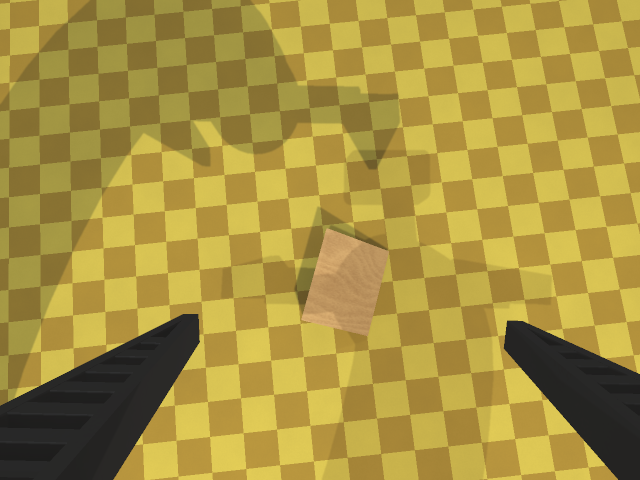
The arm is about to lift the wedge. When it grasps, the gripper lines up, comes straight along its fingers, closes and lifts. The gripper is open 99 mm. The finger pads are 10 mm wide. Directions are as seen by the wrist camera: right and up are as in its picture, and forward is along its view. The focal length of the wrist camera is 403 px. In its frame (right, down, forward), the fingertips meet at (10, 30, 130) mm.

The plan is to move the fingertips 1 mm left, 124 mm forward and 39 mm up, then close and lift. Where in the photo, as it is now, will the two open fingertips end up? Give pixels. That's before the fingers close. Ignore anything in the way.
(256, 222) and (413, 225)

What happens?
It slips out as the fingers close.
